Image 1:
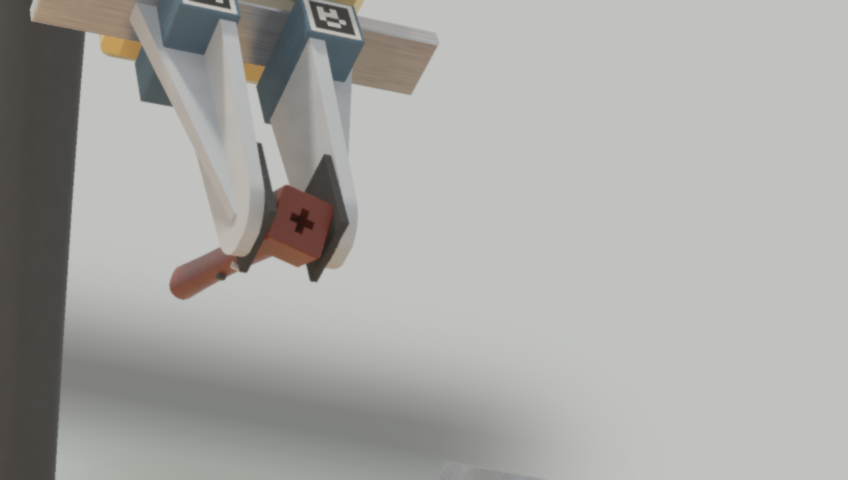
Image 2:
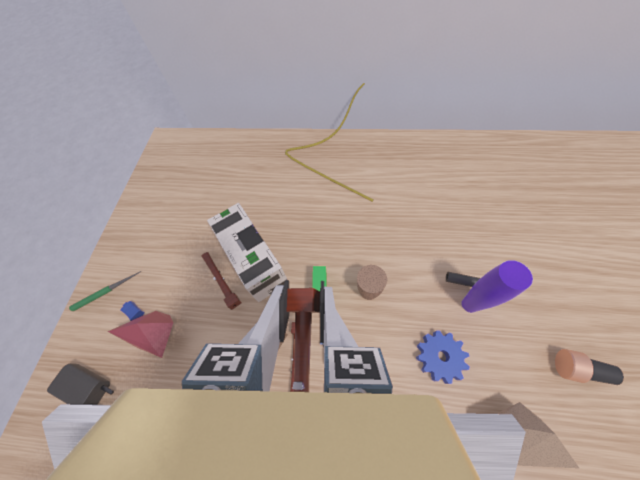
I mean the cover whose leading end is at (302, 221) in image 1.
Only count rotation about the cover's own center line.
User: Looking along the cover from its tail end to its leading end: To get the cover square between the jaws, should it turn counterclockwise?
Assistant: No
